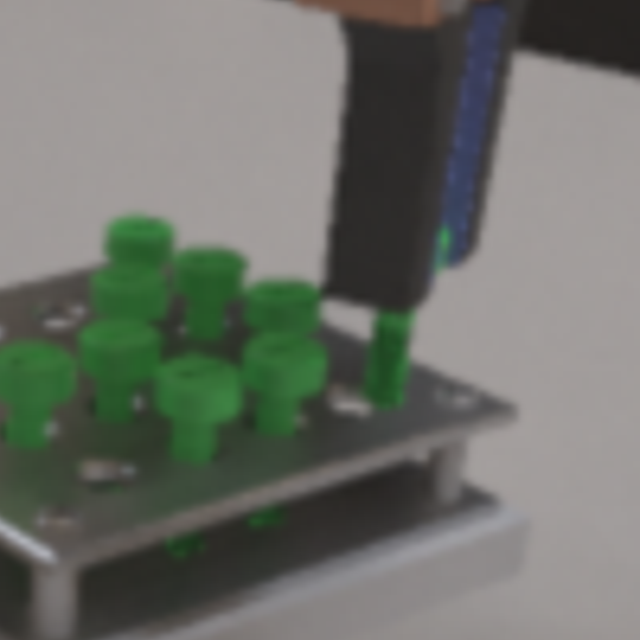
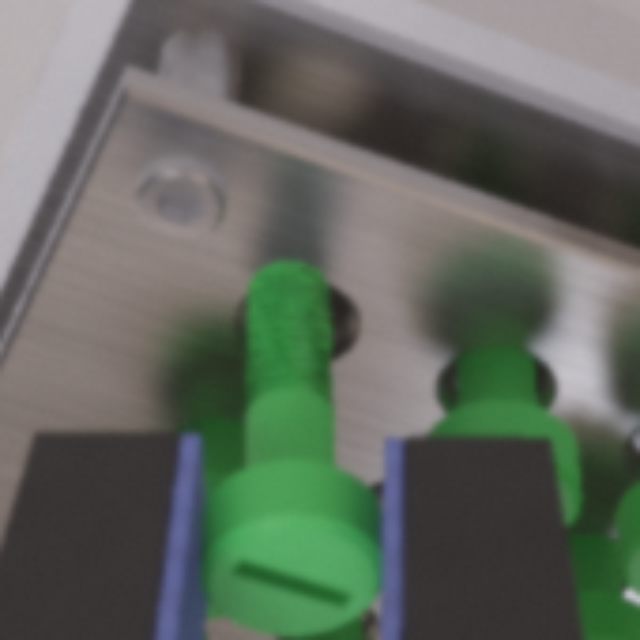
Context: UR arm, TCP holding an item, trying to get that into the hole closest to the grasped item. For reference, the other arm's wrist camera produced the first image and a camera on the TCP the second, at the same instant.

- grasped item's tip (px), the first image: (381, 400)
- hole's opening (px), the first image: (355, 398)
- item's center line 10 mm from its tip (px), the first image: (392, 324)
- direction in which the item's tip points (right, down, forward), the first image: [0.00, 0.82, 0.57]
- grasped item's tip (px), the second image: (288, 289)
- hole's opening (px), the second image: (298, 323)
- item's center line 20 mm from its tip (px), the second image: (292, 552)
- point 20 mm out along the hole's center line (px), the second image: (278, 588)
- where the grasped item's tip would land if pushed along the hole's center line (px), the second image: (288, 285)
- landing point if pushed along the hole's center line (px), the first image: (381, 402)

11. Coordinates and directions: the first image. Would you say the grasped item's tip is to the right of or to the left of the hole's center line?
right

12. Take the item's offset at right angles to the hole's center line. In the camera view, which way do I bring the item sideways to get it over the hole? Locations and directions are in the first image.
To the left

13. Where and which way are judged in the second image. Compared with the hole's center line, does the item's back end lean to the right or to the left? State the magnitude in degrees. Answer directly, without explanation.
right, 4°
